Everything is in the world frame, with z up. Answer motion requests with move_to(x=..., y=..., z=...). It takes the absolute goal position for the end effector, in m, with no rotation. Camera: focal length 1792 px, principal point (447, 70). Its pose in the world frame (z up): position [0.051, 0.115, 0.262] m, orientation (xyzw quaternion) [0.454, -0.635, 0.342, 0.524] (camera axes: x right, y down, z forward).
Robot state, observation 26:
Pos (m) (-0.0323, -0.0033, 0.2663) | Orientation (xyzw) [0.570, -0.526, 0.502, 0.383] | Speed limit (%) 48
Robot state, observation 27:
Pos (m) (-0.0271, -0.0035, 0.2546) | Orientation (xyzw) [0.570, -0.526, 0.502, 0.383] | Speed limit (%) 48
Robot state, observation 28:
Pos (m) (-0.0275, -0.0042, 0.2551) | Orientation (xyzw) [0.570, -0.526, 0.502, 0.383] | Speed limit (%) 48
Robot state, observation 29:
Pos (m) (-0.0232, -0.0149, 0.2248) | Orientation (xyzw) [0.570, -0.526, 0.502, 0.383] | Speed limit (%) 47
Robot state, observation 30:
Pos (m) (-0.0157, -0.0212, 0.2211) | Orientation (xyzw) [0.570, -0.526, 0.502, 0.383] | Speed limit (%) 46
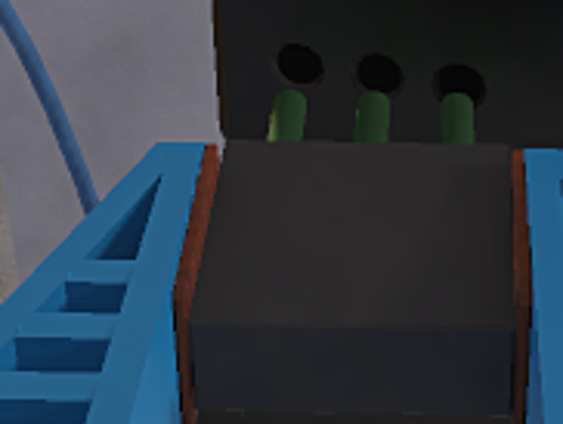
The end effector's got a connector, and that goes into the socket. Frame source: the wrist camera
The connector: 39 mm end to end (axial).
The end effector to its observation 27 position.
move_to(x=-0.0271, y=-0.0035, z=0.2546)

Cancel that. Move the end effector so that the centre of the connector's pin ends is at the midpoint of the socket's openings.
move_to(x=-0.0135, y=-0.0229, z=0.2212)
